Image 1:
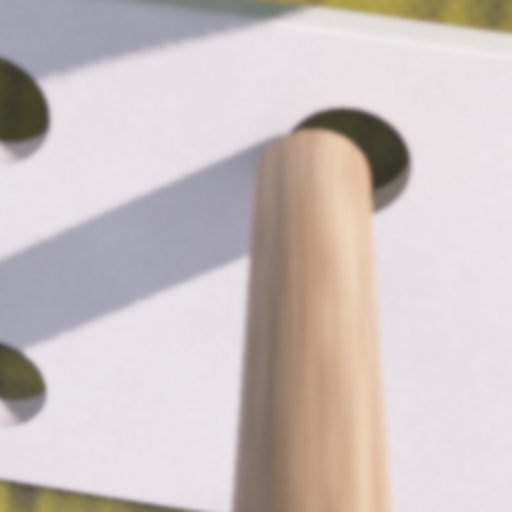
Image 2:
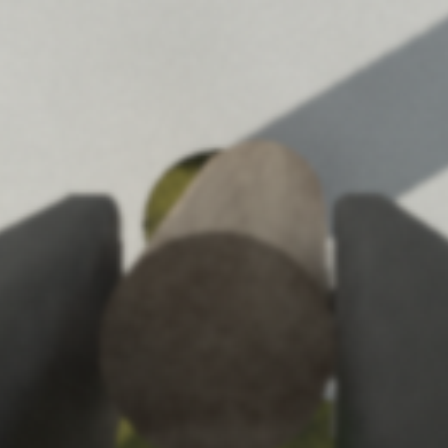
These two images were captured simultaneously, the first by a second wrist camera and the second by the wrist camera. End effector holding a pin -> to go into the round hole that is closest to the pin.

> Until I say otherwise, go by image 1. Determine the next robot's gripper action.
Swing the pin's rear end 6.0° left, pivoting on its tip. Shift the pin 3.3 mm right and 2.1 mm closer to the camera. Then push it straight in.
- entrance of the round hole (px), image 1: (346, 163)
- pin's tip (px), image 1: (311, 179)
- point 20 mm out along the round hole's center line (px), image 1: (328, 281)
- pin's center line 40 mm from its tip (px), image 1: (311, 463)
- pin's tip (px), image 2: (258, 206)
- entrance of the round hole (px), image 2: (218, 224)
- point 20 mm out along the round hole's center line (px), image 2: (231, 255)
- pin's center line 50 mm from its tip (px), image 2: (232, 297)
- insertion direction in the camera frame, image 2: [-0.10, -0.07, 0.99]
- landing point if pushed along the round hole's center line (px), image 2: (257, 205)
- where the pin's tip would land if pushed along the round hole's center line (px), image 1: (312, 175)

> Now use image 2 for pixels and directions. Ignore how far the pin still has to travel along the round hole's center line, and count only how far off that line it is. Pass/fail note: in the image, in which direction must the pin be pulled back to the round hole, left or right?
Left

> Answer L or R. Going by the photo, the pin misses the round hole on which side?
R
